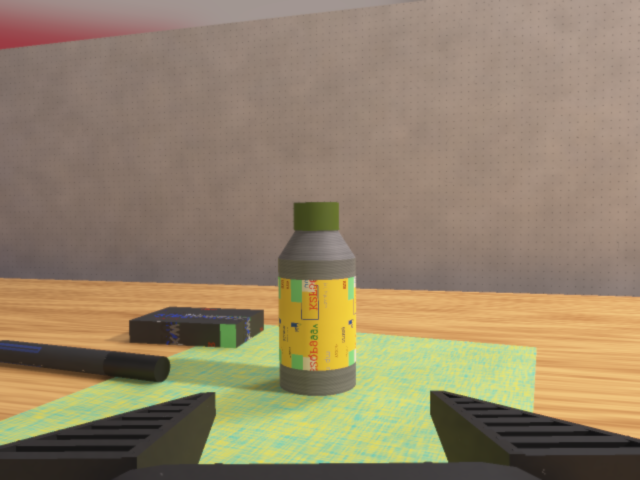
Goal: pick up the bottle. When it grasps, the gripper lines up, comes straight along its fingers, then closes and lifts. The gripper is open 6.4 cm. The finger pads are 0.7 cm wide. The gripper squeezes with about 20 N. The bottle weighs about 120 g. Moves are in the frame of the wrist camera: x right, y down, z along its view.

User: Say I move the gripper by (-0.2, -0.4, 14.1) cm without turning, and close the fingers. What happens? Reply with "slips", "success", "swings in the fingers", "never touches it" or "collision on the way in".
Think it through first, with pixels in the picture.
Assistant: Open fingertips: (260, 319) and (373, 318)
Their height above the table: 4.6 cm
Way in: clear.
Between the pads: nothing. They close 0.4 cm short of it.
Answer: never touches it

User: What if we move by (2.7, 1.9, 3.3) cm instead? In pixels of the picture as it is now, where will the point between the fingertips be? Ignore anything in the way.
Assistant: (395, 426)

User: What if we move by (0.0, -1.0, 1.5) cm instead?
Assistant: (322, 358)

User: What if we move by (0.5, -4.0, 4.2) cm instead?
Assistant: (336, 264)
